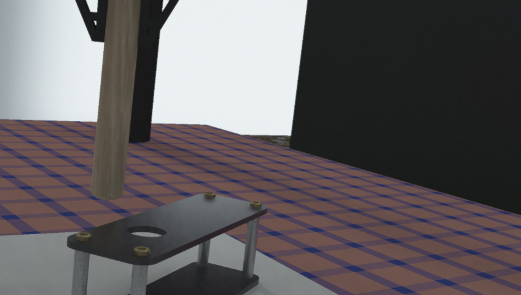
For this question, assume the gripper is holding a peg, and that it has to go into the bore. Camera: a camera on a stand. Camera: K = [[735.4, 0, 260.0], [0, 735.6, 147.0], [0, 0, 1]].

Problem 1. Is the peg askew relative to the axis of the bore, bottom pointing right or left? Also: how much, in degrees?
0°
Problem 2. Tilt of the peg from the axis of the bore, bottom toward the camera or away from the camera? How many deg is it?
1° toward
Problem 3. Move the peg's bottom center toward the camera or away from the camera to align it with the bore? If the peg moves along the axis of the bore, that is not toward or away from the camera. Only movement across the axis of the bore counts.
Toward
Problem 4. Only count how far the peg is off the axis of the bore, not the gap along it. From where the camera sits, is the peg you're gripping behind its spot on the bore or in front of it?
Behind
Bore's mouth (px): (146, 231)
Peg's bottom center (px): (106, 197)
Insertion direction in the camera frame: [-0.11, 0.98, 0.14]
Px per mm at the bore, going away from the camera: 0.8
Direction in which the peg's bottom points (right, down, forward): [-0.12, 0.99, 0.13]
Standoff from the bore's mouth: 1.9 mm
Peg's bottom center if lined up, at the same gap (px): (147, 226)
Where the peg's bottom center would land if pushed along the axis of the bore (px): (106, 202)
